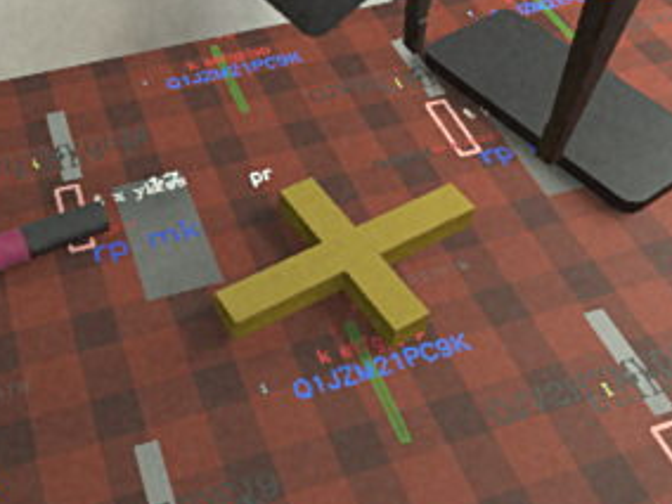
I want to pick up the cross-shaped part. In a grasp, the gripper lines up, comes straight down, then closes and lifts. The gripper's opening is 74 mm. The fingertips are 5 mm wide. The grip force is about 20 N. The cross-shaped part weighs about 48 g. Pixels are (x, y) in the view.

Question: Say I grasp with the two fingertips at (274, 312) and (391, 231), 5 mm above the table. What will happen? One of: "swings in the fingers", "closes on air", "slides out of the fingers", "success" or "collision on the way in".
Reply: collision on the way in
